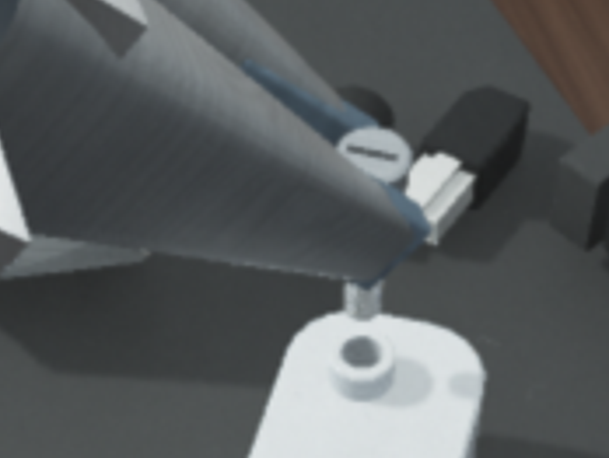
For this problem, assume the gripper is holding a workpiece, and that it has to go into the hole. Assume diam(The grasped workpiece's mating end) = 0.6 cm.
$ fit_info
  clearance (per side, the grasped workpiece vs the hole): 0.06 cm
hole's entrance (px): (362, 352)
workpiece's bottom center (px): (362, 309)
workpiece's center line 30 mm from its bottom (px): (370, 179)
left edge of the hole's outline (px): (340, 351)
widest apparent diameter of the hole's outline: 44 px
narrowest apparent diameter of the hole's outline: 33 px
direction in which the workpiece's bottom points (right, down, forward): [0.04, 0.53, 0.85]
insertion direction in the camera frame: [0.05, 0.56, 0.83]
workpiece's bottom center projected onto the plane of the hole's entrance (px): (361, 344)

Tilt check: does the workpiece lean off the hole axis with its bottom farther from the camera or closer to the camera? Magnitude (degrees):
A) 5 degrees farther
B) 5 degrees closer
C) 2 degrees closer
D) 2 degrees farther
D

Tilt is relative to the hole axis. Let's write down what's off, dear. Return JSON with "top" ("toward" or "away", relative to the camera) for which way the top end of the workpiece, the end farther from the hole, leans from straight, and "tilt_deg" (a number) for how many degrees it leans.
{"top": "toward", "tilt_deg": 2}

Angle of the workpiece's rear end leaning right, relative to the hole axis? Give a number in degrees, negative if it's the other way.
1
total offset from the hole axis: 1.8 mm
